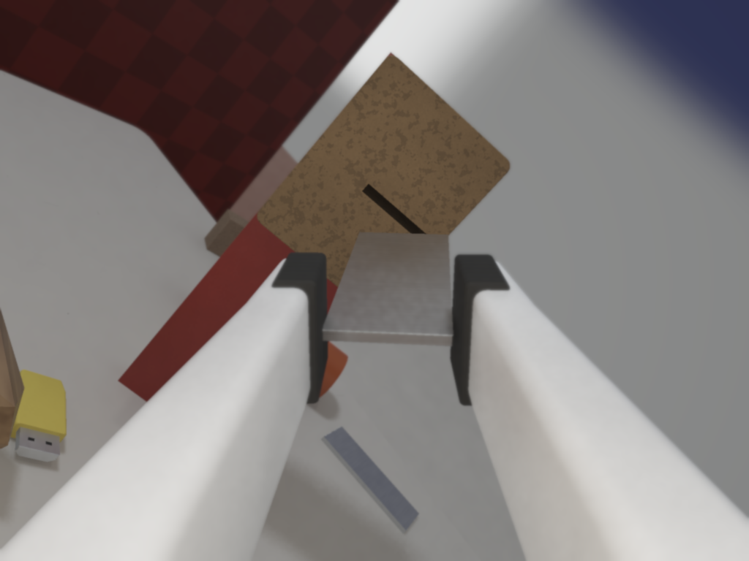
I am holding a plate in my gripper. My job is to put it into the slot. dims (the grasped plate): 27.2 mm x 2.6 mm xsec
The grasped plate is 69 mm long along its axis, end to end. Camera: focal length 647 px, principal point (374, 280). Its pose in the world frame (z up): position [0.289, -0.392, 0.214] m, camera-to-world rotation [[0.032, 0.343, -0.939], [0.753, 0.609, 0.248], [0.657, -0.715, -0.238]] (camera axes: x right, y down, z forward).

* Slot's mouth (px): (395, 213)
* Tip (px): (403, 237)
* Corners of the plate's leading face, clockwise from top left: (359, 231), (448, 234), (448, 242), (359, 240)
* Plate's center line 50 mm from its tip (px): (392, 301)
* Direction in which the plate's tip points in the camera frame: [0.09, -0.36, 0.93]

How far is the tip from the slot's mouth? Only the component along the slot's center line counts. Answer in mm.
Hard to tell when looking along the axis: roughly 21 to 45 mm. A look from the side would help.
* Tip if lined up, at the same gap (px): (396, 234)
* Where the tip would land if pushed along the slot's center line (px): (401, 215)

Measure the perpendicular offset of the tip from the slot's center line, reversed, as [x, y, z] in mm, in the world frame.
[-0.2, -2.2, -0.9]

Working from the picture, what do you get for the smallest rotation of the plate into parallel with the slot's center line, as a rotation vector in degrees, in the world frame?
[0, -6, 0]

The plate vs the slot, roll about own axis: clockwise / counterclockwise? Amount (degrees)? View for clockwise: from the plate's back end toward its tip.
Counterclockwise, 41°

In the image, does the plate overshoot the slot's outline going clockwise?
No.

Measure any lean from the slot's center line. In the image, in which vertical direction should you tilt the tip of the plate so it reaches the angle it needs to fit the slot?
Down

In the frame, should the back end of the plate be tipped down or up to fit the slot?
up

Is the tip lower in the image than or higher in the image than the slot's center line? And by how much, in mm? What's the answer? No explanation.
Lower, 0.8 mm
